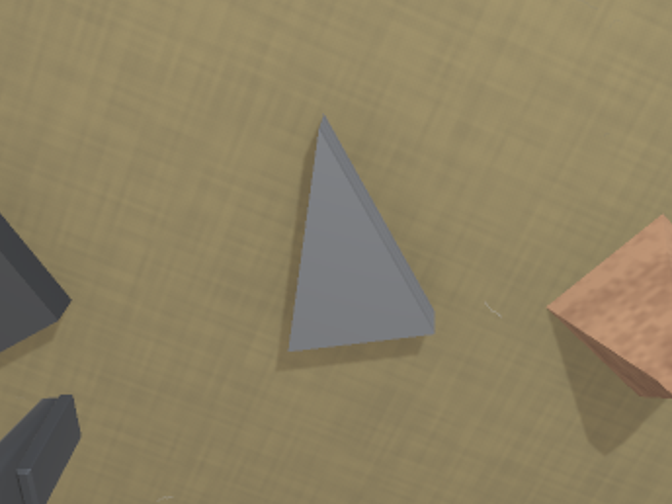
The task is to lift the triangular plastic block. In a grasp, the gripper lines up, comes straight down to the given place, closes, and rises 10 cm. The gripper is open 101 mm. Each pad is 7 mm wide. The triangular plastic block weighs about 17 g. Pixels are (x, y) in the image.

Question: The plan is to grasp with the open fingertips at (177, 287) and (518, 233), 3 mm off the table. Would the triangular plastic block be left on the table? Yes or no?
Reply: No
